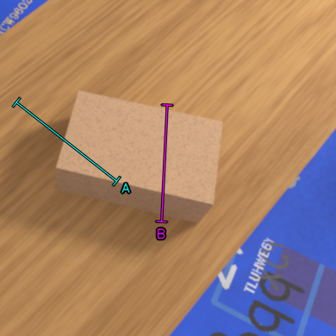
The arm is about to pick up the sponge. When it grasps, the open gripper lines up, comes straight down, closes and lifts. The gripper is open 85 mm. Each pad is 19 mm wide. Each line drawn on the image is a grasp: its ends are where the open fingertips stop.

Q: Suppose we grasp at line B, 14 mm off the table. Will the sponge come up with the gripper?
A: Yes
